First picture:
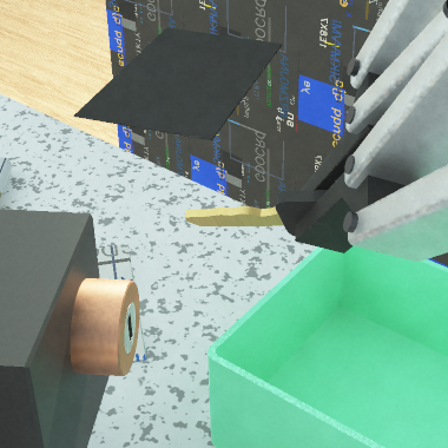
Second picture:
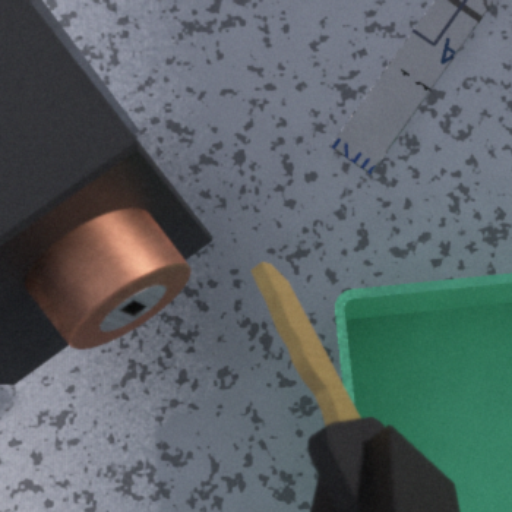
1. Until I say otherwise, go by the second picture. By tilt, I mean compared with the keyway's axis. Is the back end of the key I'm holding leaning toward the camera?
Yes.

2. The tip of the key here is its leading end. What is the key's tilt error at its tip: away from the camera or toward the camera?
The tip is off by 10.5° away from the camera.

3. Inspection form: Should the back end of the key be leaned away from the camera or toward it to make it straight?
The back end should be leaned 10.5° away from the camera.

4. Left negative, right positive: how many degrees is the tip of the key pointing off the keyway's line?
10.6°

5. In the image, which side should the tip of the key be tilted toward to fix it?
Left

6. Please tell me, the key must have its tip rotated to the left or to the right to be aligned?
To the left.

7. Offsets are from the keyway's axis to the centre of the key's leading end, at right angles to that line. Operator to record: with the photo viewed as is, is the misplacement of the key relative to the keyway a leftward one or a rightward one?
Rightward

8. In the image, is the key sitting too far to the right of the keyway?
Yes

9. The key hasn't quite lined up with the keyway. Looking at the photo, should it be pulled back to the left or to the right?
It should be pulled back to the left.

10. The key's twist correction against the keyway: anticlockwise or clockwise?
The twist correction is clockwise.

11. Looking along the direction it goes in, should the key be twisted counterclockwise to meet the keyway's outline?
No.

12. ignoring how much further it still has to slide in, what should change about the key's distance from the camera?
make it farther

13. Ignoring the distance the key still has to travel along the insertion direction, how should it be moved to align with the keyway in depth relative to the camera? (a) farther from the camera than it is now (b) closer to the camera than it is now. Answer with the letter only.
a
